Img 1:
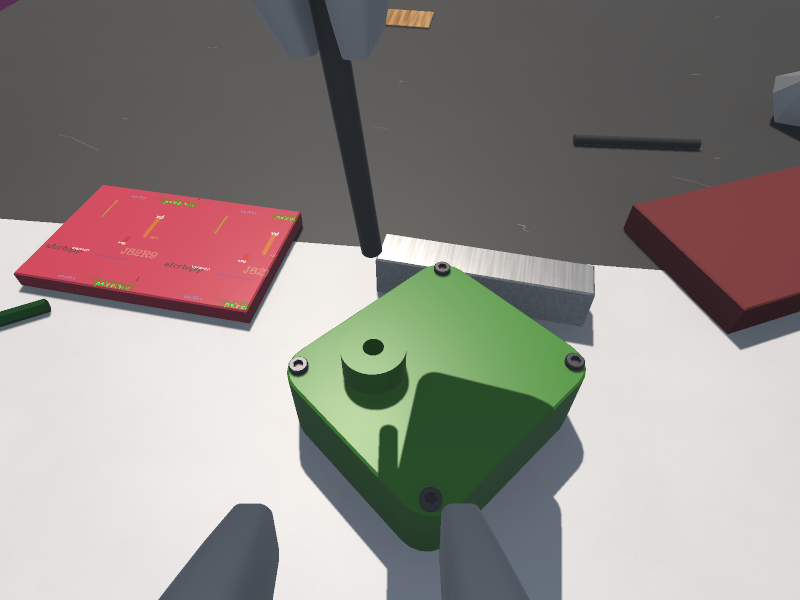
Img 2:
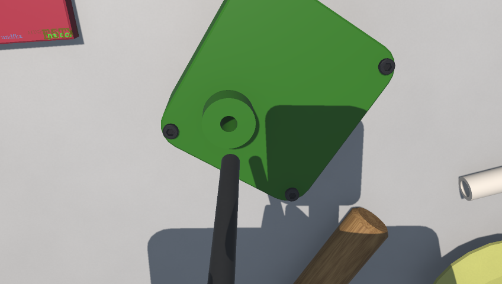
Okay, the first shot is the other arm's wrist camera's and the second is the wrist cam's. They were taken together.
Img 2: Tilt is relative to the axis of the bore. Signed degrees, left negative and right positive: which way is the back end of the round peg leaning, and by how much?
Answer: -4°
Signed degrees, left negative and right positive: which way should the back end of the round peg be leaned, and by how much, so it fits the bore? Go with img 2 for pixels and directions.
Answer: +4°
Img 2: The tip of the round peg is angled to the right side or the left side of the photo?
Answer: It is angled to the right side.
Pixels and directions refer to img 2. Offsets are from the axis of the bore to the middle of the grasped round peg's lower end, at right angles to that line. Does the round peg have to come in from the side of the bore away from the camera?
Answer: No
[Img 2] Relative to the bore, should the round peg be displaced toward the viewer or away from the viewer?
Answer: Away from the viewer
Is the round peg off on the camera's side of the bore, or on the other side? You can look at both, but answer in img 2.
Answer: the camera's side
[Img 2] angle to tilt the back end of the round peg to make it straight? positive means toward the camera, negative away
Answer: +7°
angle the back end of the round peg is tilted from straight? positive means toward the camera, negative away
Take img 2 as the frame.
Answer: -7°
